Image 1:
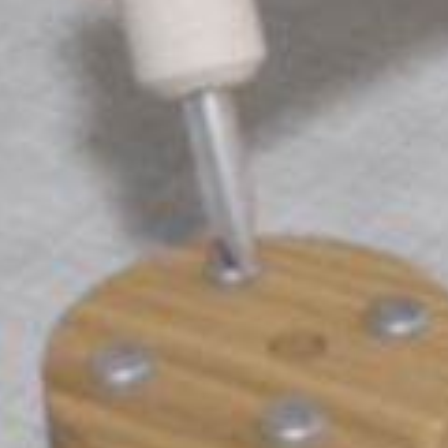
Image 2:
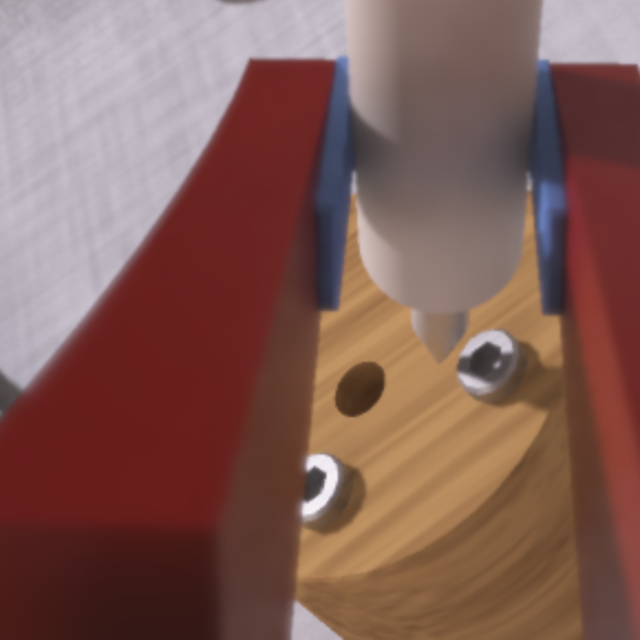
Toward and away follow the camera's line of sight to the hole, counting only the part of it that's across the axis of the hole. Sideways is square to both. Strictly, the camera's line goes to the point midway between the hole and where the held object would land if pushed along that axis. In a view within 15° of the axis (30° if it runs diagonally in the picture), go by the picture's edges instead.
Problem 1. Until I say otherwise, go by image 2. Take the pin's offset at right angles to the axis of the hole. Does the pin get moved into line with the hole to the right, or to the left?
left

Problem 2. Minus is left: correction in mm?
-7.1 mm

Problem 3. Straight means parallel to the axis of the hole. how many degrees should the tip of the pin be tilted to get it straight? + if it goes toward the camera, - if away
+26°

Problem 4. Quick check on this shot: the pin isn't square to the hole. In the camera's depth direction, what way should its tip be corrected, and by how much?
Toward the camera, 26°

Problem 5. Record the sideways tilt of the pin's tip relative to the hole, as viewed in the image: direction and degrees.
Left, 18°

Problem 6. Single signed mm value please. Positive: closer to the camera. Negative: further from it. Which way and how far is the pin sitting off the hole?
7.4
